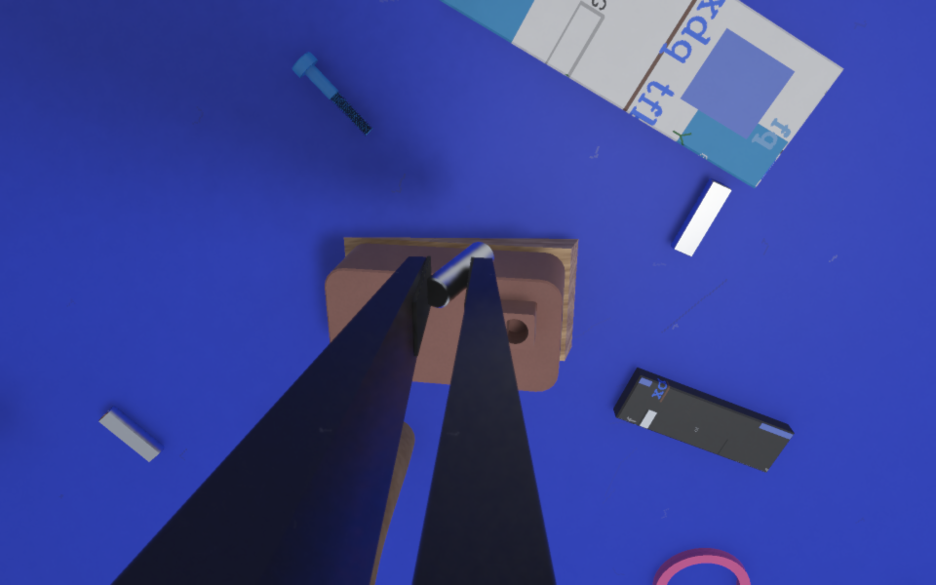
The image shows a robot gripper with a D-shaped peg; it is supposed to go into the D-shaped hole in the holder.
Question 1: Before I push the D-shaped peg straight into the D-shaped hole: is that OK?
No. Tilt the D-shaped peg's rear end 16° right and 8° closer to the camera, pivoting on its tip. Shift the D-shaped peg 14.8 mm right and 23.0 mm farther from the camera. Then slide it straight in.
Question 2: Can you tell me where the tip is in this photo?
(481, 255)
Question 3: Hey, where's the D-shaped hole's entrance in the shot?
(514, 331)
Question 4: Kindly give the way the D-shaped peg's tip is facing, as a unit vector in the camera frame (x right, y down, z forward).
[0.45, -0.40, 0.79]
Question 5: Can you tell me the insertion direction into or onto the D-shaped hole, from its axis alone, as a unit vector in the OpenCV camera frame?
[0.16, -0.39, 0.91]
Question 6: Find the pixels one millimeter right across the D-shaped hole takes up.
3.5
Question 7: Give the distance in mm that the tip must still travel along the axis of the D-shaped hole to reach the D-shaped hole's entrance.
9.6 mm
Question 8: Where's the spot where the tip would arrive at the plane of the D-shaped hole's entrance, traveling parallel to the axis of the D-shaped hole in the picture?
(486, 243)
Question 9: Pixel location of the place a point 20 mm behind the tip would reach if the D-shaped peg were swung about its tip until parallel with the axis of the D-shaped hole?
(468, 284)
